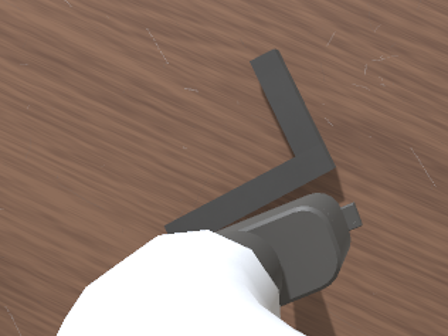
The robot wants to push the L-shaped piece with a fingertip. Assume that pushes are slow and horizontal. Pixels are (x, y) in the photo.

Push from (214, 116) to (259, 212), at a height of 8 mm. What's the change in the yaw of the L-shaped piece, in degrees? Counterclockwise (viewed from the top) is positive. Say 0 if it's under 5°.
13
